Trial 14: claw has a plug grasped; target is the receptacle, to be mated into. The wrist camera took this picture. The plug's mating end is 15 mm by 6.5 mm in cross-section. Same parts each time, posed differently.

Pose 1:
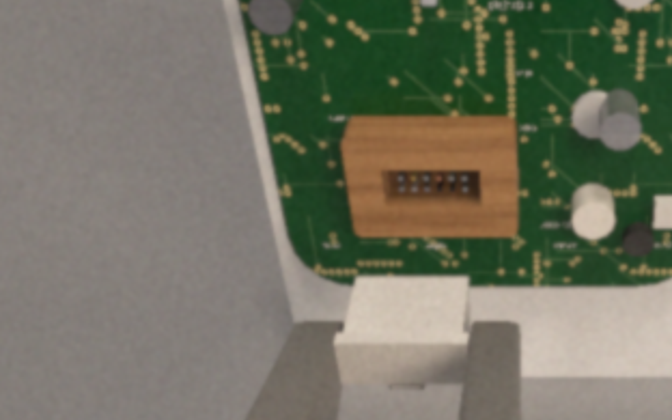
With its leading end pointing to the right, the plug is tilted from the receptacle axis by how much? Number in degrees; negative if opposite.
0
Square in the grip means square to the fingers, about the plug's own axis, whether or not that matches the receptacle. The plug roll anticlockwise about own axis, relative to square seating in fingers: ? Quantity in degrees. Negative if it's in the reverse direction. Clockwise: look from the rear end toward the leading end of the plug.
0
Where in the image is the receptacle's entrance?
(432, 189)
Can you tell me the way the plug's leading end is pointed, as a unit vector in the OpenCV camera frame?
[0.00, -0.67, 0.74]

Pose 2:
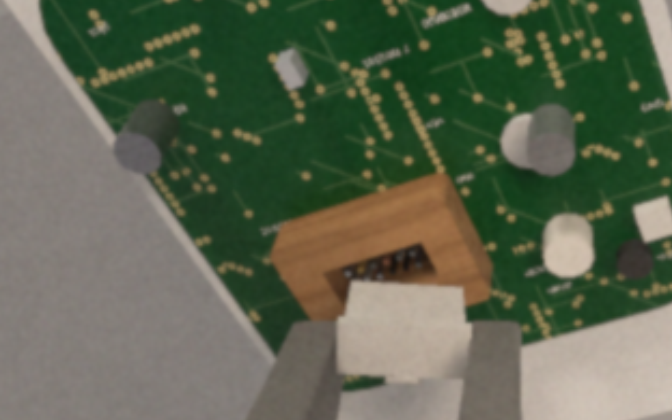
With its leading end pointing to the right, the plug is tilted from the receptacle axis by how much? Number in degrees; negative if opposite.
-2
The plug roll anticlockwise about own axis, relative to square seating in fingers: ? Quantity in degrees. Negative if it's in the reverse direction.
-6
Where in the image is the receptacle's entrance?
(381, 276)
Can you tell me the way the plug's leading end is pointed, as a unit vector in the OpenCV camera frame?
[-0.10, -0.46, 0.88]

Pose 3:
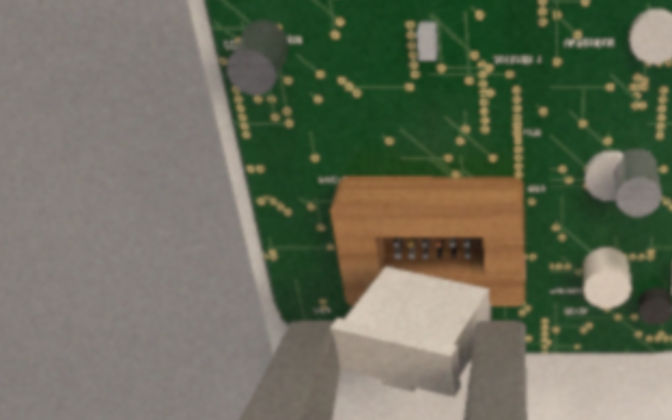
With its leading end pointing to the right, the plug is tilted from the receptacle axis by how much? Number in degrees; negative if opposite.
19
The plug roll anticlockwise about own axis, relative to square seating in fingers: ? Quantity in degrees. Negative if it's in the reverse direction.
0
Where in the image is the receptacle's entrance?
(431, 256)
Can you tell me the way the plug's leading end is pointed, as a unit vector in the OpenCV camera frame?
[0.33, -0.64, 0.70]

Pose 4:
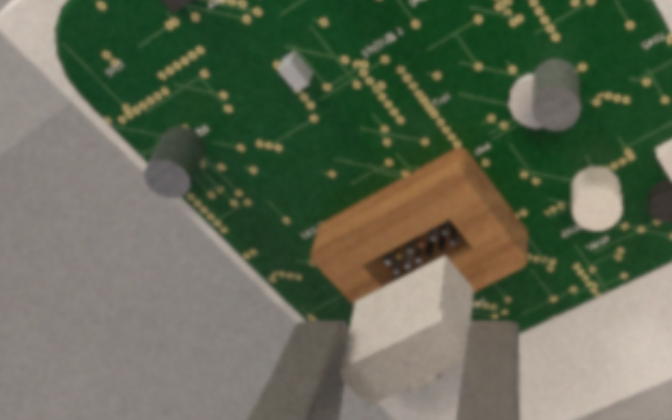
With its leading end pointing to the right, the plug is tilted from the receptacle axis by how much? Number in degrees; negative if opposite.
0
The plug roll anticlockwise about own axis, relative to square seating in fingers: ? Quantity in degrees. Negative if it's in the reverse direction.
31
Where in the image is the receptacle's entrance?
(419, 259)
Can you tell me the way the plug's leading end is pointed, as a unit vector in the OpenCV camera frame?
[-0.01, -0.68, 0.74]

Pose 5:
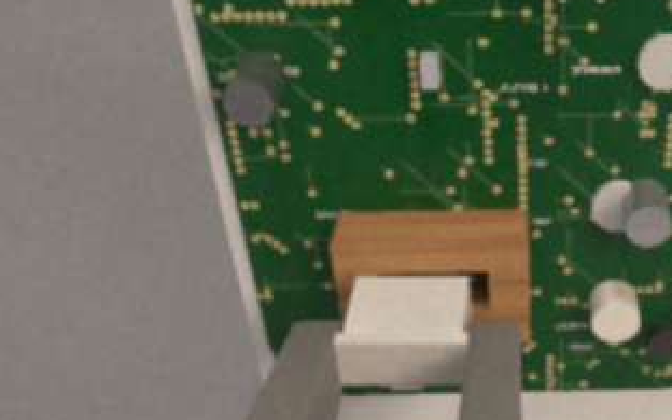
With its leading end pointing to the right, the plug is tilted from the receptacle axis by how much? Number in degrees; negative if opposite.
1
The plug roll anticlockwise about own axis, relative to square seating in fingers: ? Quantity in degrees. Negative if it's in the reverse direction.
0
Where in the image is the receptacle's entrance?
(433, 292)
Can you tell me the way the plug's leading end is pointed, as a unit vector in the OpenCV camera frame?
[0.00, -0.67, 0.74]

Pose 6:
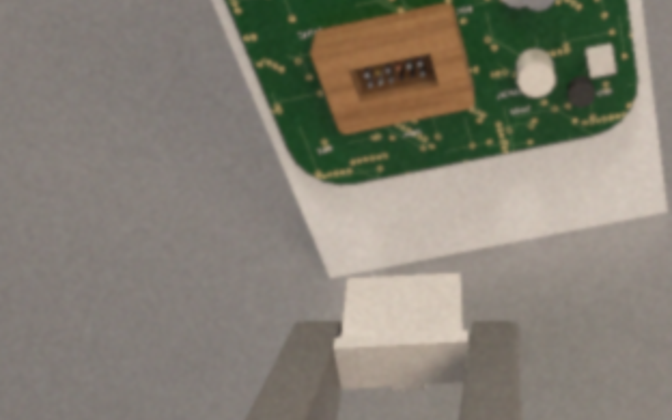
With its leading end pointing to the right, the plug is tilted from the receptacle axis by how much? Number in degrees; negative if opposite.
0
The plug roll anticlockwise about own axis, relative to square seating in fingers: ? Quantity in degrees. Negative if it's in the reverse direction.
0
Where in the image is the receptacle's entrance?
(394, 78)
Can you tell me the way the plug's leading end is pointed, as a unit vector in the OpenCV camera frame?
[-0.08, -0.69, 0.72]

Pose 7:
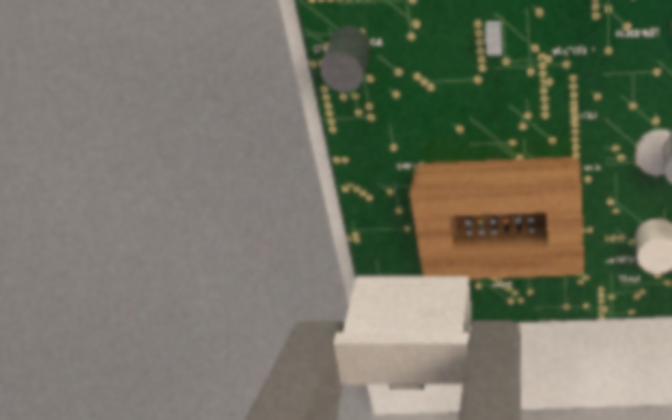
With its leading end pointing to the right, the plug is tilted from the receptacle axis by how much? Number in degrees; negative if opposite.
0
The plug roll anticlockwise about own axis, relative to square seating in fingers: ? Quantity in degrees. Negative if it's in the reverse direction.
0
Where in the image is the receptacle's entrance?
(499, 232)
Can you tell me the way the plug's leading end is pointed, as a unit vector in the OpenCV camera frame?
[0.00, -0.67, 0.74]

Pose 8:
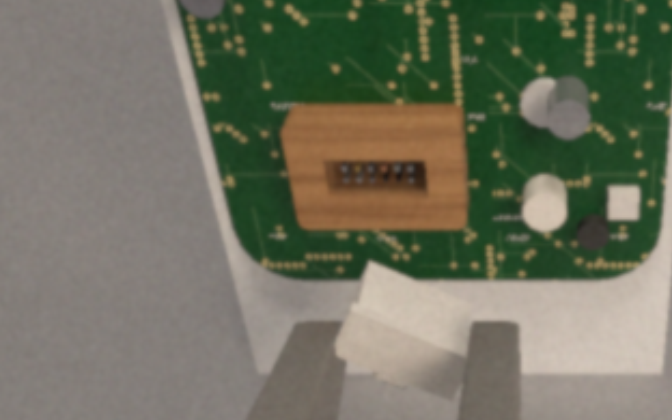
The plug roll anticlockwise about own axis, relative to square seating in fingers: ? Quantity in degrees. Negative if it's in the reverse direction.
-27
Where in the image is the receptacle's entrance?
(376, 179)
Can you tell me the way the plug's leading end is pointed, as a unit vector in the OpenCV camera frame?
[-0.03, -0.55, 0.83]
